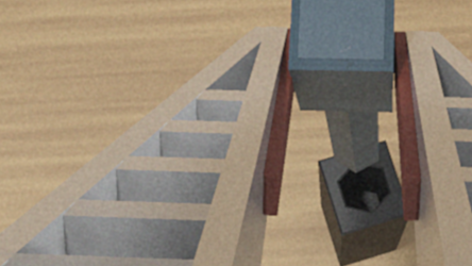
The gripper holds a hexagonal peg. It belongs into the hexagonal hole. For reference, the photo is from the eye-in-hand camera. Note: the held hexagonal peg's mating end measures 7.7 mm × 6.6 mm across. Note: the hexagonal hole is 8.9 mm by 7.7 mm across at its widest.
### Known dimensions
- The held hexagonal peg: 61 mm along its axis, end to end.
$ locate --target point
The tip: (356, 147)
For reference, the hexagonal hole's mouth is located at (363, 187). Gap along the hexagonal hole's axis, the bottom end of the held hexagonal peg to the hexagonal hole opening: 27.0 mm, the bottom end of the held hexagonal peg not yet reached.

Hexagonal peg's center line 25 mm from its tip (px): (351, 105)
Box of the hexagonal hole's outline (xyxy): [339, 163, 388, 210]
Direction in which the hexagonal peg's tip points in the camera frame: [0.08, 0.25, 0.97]
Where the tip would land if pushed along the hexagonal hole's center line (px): (353, 179)
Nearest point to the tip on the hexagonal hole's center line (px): (368, 156)

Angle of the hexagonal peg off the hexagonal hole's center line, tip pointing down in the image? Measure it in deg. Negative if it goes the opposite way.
1

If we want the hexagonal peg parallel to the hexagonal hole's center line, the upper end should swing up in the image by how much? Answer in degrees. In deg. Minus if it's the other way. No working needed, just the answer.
-1

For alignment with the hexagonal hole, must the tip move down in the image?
Yes

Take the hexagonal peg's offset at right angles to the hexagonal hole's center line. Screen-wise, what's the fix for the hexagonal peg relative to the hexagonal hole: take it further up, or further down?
Take it further down on the screen.

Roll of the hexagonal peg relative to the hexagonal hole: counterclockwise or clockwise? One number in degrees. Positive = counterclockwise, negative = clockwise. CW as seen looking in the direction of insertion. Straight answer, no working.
-19

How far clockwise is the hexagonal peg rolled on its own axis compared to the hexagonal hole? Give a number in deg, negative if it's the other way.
19

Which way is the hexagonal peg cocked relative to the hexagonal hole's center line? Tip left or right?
Right
